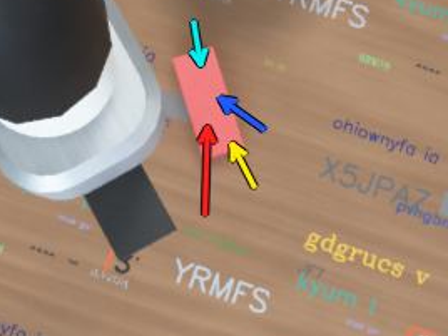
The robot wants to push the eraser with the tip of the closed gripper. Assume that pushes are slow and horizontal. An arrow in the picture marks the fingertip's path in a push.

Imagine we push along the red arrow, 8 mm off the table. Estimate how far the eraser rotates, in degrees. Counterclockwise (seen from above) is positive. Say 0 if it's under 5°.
0
